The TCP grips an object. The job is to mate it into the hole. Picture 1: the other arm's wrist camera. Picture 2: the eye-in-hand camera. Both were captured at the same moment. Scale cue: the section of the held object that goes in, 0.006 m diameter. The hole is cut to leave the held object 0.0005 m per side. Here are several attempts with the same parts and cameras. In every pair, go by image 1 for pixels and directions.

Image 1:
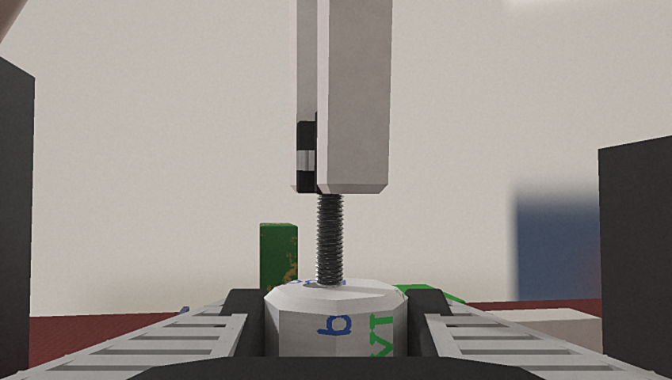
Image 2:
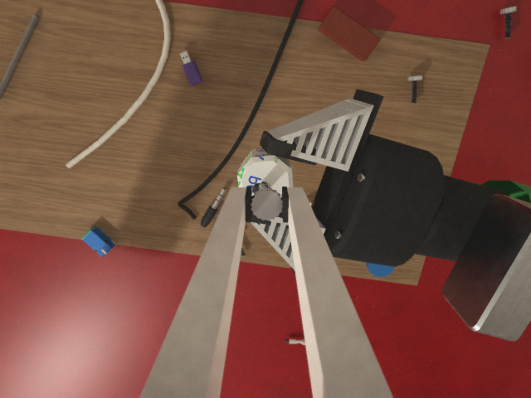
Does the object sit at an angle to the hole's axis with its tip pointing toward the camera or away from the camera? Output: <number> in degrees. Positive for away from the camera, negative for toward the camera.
+2.8
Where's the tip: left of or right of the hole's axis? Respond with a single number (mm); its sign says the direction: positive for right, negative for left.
+2.3
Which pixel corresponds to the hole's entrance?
(318, 285)
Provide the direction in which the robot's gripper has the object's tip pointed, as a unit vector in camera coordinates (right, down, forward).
[-0.01, 1.00, 0.05]

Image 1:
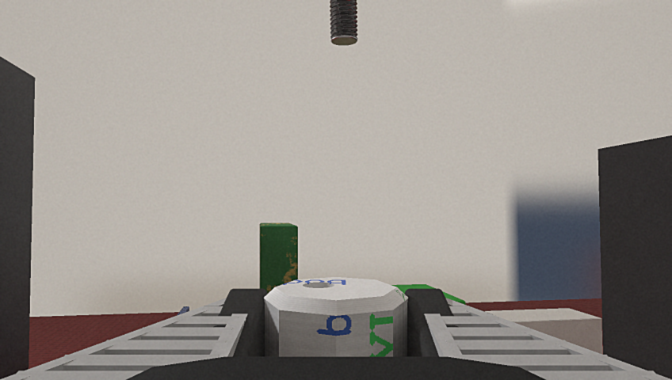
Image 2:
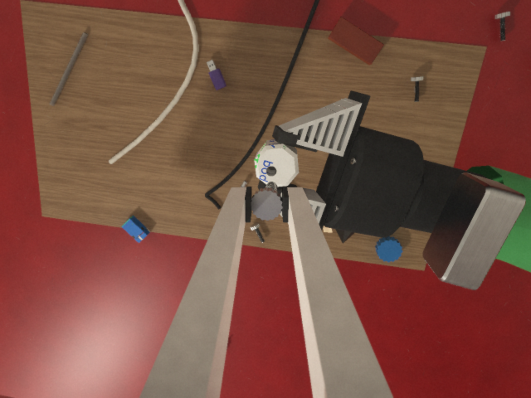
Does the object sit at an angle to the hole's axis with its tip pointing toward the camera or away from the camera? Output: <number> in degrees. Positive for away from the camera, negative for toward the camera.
-2.0
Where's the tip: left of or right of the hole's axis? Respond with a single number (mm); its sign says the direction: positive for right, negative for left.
+5.5
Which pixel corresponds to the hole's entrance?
(318, 285)
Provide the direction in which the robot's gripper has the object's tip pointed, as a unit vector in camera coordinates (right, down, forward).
[0.02, 1.00, -0.04]

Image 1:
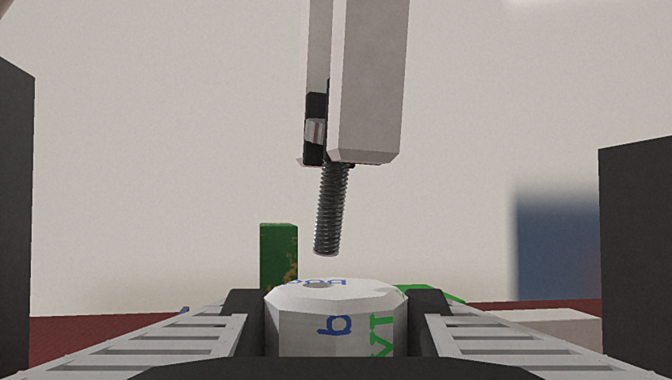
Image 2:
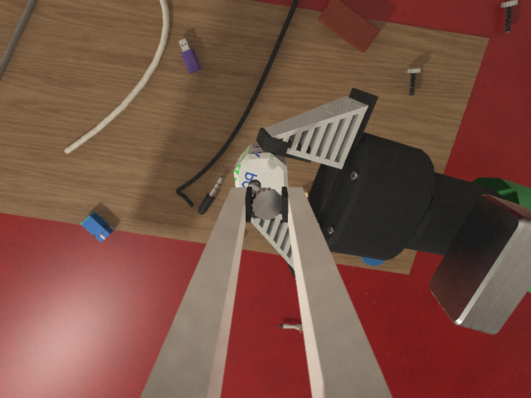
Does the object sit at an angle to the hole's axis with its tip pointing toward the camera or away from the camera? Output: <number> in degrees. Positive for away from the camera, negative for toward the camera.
+13.0
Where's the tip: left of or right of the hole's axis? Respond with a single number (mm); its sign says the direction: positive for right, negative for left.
+1.5
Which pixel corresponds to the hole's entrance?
(318, 285)
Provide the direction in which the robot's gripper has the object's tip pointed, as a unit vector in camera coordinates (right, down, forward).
[-0.12, 0.97, 0.22]

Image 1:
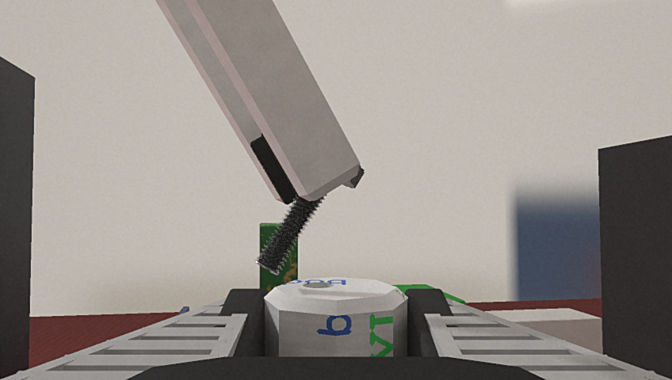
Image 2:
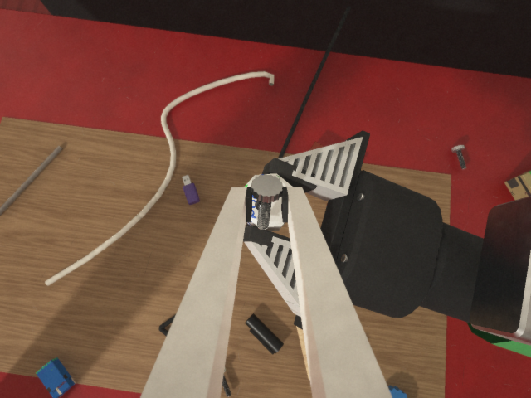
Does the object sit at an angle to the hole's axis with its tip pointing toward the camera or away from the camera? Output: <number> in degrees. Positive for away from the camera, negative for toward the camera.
-5.1
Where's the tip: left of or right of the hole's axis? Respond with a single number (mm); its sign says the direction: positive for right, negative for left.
-11.2
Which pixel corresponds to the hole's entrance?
(318, 285)
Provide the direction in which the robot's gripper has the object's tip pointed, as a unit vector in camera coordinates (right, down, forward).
[-0.52, 0.85, -0.12]
